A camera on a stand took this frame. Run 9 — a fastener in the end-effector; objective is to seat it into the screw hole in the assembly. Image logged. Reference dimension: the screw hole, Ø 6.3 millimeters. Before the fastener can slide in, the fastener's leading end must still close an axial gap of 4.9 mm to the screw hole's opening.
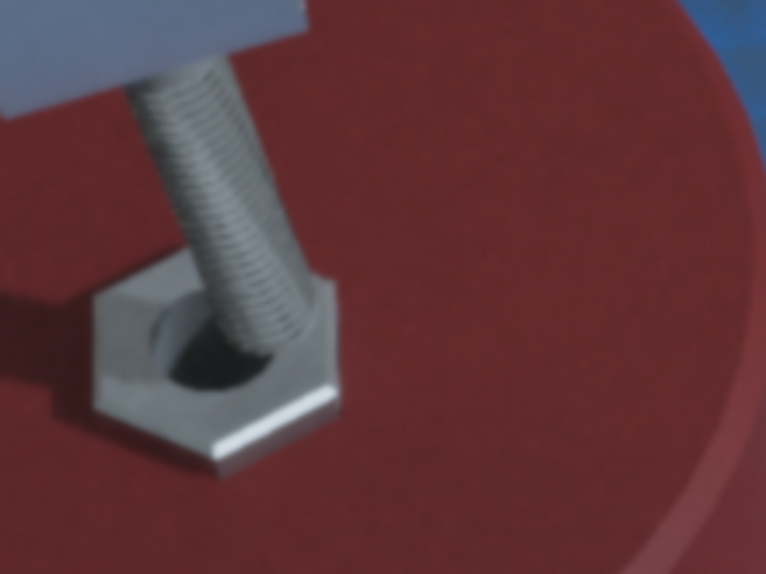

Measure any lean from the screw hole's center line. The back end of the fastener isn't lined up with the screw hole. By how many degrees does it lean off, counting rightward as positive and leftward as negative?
-9°
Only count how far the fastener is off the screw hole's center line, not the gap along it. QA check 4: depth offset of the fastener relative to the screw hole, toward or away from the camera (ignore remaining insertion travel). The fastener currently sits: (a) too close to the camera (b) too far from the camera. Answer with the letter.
a
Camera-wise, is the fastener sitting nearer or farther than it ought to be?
nearer
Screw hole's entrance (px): (214, 339)
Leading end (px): (270, 315)
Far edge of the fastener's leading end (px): (265, 276)
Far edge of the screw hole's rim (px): (207, 287)
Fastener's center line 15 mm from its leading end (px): (195, 123)
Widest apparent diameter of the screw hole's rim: 131 px
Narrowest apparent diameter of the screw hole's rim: 104 px
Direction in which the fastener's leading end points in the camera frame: [0.15, 0.60, 0.78]
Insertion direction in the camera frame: [-0.01, 0.61, 0.80]
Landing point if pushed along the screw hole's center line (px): (278, 374)
